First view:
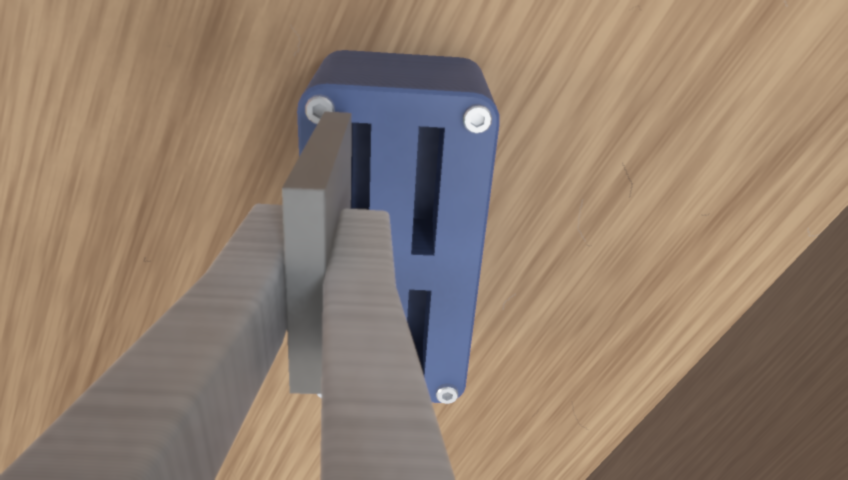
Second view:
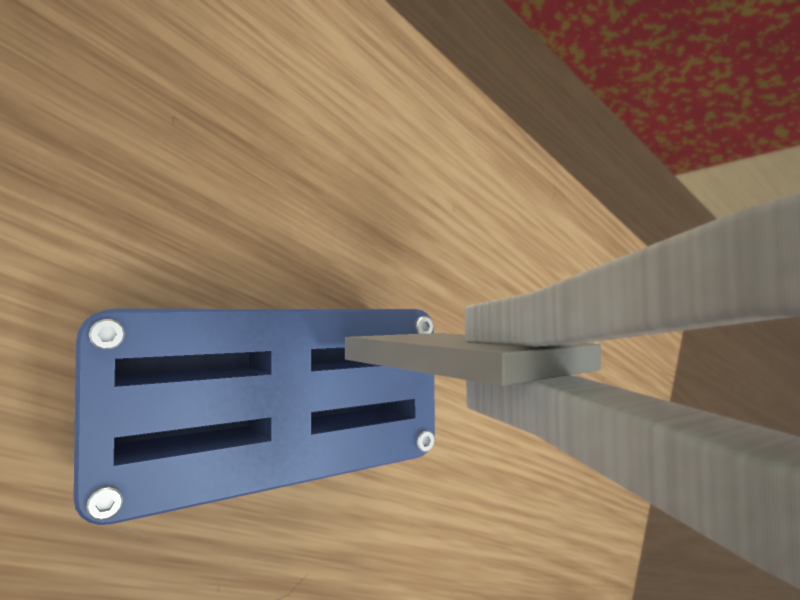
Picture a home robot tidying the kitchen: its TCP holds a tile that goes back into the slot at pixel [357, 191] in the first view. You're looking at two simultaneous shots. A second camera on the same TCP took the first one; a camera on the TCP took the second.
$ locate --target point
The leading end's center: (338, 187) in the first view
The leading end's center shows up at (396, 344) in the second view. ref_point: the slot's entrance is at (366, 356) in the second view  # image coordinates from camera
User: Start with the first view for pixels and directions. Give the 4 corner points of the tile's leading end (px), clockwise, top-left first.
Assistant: (324, 111), (351, 112), (350, 256), (325, 255)

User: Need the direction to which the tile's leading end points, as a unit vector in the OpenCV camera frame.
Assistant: [-0.05, -0.39, 0.92]

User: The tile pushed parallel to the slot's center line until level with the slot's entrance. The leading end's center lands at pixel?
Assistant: (342, 172)

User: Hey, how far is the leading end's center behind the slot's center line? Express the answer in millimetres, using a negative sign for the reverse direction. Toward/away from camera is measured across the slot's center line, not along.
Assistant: -3.8

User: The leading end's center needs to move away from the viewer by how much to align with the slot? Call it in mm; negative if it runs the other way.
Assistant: 3.8

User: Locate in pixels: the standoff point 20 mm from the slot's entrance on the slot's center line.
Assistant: (349, 230)

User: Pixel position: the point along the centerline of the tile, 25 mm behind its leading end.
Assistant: (325, 230)

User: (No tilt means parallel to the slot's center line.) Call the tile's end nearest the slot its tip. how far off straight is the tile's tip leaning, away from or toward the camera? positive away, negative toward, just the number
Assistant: +6°

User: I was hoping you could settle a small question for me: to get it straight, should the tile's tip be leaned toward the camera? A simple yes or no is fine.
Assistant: Yes

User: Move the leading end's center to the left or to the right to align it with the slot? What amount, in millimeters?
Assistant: 4.6 mm right

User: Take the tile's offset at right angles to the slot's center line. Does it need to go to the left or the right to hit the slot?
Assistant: right

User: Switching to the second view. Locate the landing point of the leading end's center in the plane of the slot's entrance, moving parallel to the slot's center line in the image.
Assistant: (380, 343)

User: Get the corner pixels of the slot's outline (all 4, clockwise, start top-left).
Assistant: (310, 348), (414, 343), (414, 363), (311, 371)
